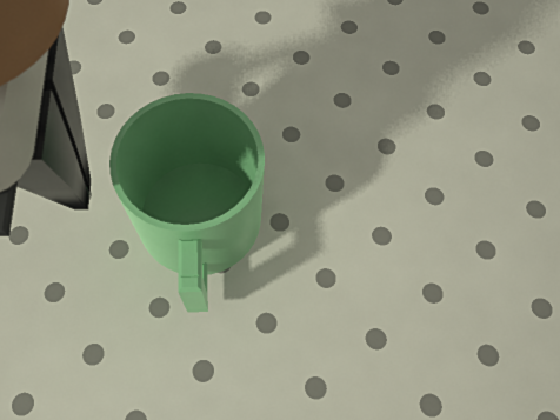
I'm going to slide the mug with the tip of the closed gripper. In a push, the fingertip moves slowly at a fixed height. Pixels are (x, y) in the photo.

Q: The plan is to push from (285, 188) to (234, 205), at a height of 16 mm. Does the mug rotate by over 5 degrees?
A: No.
